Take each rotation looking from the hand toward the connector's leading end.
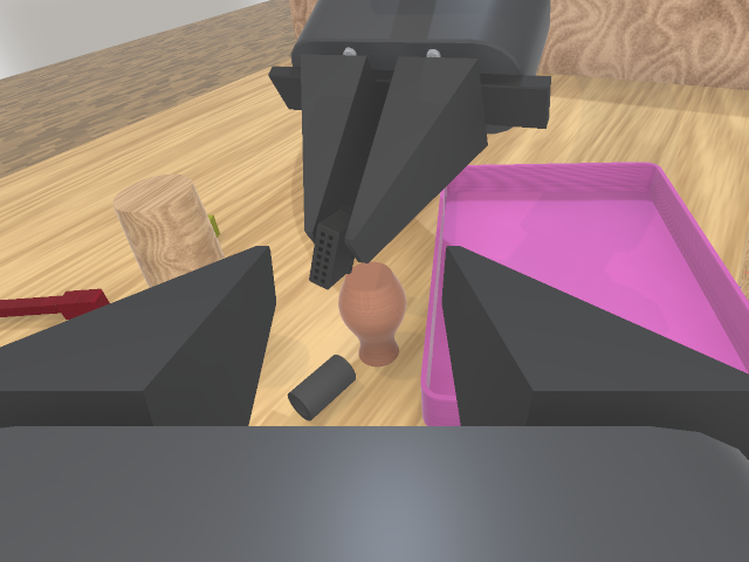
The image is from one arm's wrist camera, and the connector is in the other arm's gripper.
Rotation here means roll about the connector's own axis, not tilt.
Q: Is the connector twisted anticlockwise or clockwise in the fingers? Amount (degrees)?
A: 14° anticlockwise
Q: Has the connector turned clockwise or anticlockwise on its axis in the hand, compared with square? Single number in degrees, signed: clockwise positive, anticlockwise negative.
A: -14
